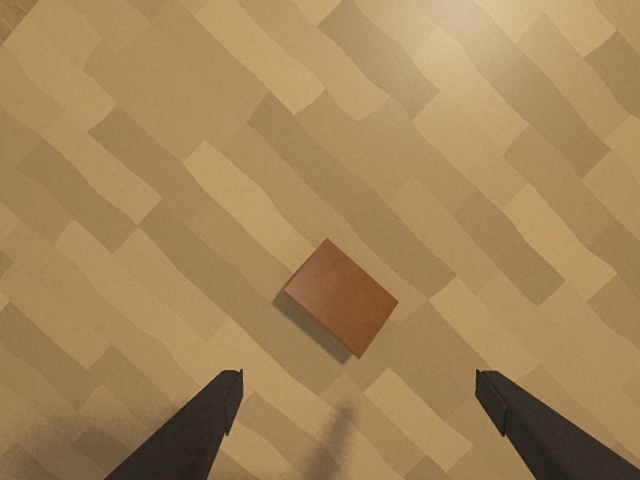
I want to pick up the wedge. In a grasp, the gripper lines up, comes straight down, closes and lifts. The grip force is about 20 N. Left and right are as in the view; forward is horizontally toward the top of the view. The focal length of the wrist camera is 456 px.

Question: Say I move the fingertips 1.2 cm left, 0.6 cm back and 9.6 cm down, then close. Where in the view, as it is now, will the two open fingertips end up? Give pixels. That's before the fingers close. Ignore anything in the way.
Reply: (253, 314) and (395, 313)

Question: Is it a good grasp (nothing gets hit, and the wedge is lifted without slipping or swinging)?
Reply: No.

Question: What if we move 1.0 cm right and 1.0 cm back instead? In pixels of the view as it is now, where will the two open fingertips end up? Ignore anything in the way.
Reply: (274, 411) and (504, 411)

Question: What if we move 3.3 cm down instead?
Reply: (258, 345) and (448, 345)
